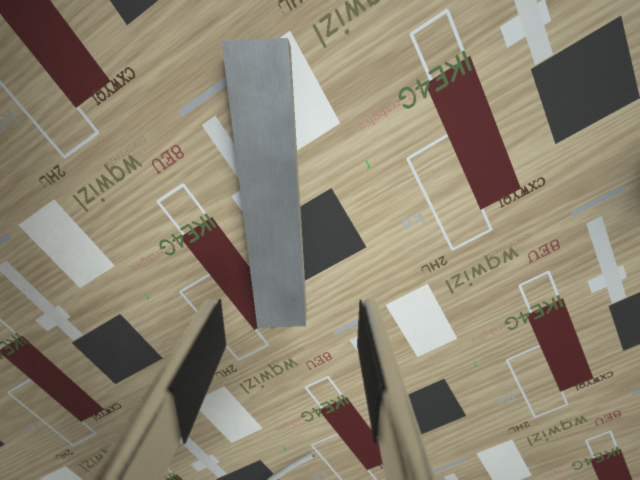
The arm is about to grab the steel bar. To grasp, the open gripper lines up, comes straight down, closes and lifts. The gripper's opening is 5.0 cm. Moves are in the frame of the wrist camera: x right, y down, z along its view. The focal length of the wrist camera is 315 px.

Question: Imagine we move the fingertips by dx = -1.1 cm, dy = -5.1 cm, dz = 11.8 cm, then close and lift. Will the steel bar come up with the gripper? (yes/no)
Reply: no
